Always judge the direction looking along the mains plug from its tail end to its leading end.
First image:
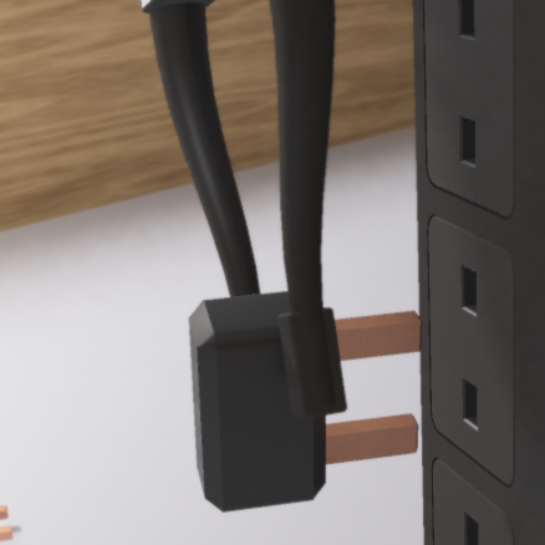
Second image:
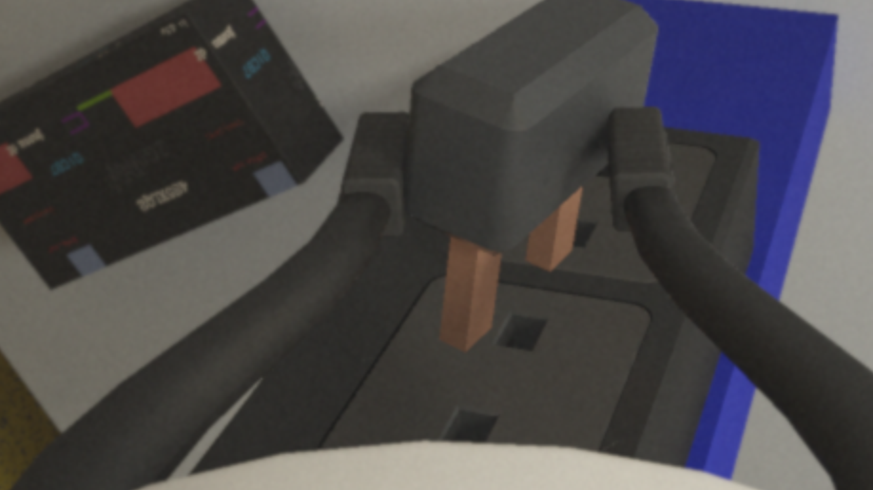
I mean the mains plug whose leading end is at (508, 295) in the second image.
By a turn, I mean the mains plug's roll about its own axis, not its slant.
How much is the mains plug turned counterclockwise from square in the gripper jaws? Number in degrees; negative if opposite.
-30
